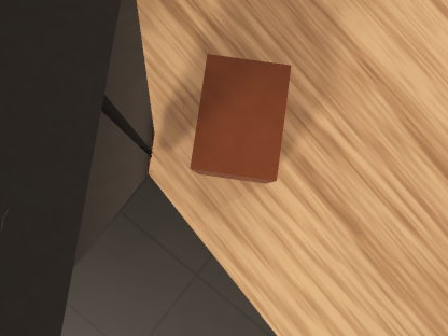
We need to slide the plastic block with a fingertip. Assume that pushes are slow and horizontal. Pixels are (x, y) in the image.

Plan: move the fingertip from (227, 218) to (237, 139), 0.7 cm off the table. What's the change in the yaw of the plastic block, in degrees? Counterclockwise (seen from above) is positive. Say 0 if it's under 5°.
0
